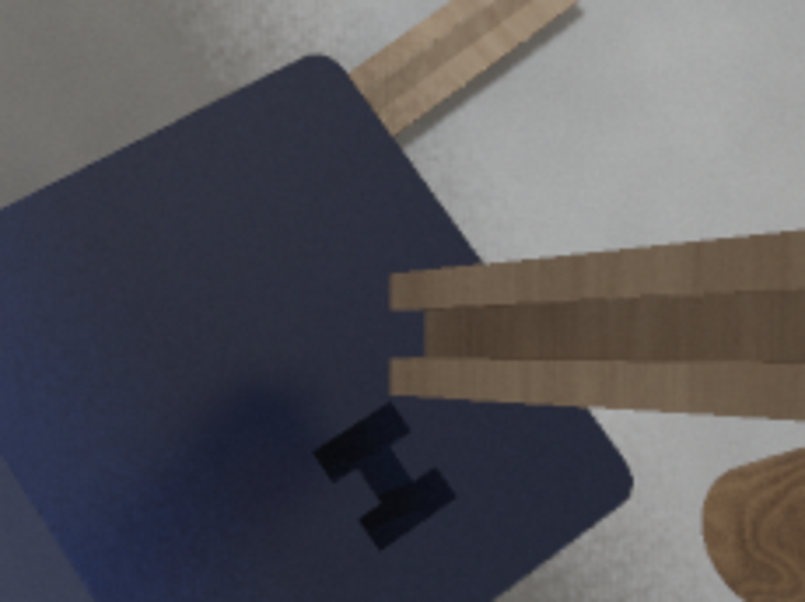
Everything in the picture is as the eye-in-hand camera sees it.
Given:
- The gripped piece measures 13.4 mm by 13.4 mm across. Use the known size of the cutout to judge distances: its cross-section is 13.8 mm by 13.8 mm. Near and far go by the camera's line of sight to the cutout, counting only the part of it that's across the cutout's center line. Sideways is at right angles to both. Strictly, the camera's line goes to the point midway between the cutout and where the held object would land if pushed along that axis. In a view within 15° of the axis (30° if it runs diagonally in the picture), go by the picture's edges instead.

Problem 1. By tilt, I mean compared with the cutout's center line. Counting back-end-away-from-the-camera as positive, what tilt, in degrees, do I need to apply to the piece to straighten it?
17 degrees

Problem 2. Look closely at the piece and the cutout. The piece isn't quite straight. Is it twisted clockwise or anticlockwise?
clockwise

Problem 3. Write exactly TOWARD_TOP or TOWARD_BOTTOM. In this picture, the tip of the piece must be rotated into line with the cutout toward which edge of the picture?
TOWARD_BOTTOM

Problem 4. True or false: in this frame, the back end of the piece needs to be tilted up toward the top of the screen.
True

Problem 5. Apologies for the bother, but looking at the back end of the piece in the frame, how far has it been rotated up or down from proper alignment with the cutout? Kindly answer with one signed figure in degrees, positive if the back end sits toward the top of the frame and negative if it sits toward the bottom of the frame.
-15°

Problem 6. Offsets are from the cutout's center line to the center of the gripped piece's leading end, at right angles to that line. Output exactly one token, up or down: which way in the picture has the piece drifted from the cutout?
up

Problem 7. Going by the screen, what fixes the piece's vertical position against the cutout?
Bring it lower

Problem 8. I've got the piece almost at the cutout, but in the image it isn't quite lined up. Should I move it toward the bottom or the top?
bottom
